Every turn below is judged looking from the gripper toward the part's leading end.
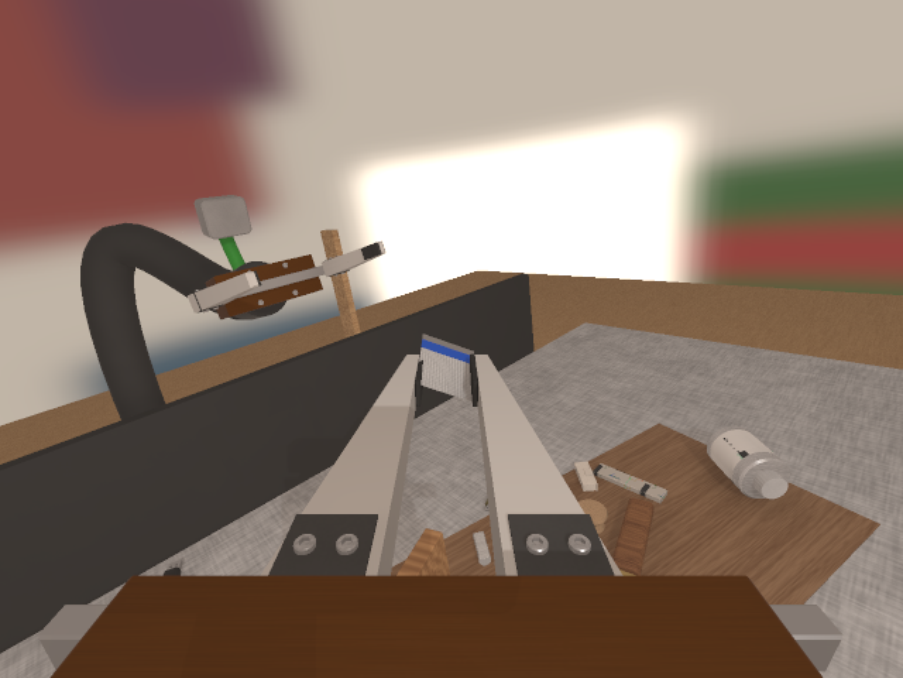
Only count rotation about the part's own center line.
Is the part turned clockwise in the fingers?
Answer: yes

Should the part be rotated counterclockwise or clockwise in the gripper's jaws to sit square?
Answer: counterclockwise
